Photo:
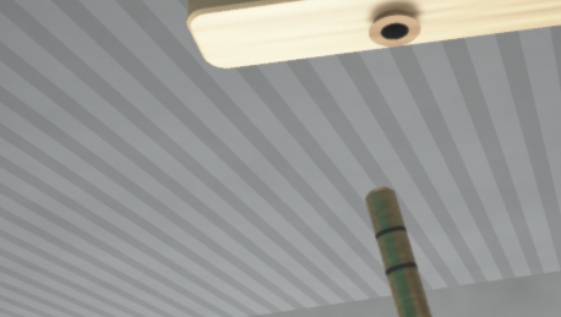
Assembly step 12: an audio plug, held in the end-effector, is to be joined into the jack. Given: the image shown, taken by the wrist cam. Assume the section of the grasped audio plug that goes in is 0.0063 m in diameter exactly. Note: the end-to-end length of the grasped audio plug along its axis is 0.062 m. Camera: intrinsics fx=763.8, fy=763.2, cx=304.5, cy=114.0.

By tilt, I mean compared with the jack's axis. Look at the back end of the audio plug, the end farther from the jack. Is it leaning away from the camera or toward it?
Away

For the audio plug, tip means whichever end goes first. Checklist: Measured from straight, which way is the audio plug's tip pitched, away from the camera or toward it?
The tip is pitched 3.7° toward the camera.

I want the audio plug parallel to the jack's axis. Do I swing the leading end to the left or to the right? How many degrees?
Right, 9.9°

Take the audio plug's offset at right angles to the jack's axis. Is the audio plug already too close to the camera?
Yes

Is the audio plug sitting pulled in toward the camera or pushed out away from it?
Pulled in toward the camera, 2.4 mm.

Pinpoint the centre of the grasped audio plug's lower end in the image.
(378, 191)

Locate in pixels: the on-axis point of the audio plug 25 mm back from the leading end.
(413, 310)

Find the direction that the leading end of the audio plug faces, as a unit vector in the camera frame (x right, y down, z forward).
[-0.22, -0.86, 0.46]

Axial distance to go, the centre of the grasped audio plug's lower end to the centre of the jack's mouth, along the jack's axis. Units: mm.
41.5 mm

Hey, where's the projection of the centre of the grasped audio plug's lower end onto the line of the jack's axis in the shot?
(414, 192)

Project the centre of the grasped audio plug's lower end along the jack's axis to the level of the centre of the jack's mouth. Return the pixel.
(363, 29)

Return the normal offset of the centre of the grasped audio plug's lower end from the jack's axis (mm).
7.6 mm
